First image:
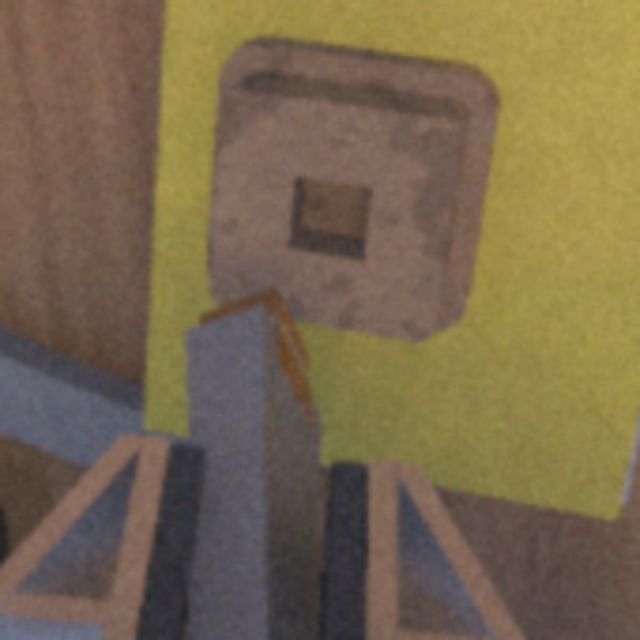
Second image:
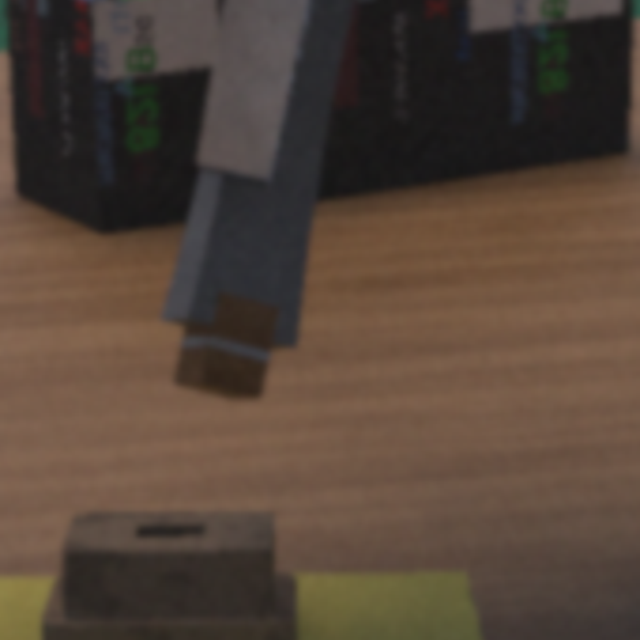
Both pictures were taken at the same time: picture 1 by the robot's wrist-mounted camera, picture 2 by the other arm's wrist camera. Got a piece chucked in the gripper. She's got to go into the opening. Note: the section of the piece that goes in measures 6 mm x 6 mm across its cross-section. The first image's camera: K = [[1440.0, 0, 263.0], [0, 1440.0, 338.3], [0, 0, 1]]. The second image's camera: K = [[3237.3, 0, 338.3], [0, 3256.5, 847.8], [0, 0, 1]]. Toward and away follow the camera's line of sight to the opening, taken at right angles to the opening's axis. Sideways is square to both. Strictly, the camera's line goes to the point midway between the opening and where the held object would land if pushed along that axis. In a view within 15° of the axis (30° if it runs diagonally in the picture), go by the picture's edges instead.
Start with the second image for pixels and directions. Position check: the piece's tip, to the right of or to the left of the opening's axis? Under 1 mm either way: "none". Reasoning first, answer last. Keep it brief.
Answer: Leading end at (217, 391), opening at (170, 530)
Gap along the axis ≈ 12.7 mm
Pushed straight in, it lands at (219, 535)
Its miss has a component of 49.0 px to the right
Scale that way ≈ 11.16 px/mm
Offset = 49.0 / 11.16 = 4.4 mm
So: right

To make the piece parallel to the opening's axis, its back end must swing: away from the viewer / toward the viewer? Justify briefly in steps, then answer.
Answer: If it were straight, the piece would be seen about 82° from end-on
It's seen about 96° from end-on
Its back end leans 96 - 82 = 14° away from the viewer, so its leading end points toward the viewer
So: toward

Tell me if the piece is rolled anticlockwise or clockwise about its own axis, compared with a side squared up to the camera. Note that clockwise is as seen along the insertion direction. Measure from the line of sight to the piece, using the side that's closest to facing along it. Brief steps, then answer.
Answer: Across its leading end, its midline runs from (187, 383) to (246, 399)
Square to the camera, that would run from (183, 384) to (250, 398)
So it's rolled about 25° anticlockwise
So: anticlockwise

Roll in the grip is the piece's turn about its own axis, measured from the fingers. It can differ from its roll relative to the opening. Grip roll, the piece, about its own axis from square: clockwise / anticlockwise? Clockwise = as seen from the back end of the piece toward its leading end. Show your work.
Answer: Across its leading end, its midline runs from (187, 383) to (246, 399)
Square in the fingers, that would run from (183, 385) to (250, 398)
So it's rolled about 27° anticlockwise
So: anticlockwise

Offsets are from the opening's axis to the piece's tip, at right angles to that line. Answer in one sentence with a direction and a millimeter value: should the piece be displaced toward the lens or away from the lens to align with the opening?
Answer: It should be displaced 2.8 mm away from the lens.

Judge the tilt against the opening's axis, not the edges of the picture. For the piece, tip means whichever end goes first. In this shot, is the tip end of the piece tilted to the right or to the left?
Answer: It's tilted to the left.

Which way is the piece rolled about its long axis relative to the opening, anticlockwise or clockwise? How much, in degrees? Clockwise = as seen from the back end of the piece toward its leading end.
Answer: anticlockwise, 26 deg
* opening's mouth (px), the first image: (329, 218)
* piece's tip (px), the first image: (254, 329)
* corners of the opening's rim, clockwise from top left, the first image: (294, 175), (372, 187), (363, 261), (287, 248)
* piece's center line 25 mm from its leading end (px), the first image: (257, 589)
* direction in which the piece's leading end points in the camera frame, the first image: [-0.01, -0.62, 0.79]
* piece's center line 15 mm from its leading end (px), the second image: (250, 223)
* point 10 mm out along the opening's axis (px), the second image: (168, 419)
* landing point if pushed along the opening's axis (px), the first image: (292, 265)

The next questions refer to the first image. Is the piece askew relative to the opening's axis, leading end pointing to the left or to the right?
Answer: left

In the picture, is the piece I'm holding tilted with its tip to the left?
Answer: Yes
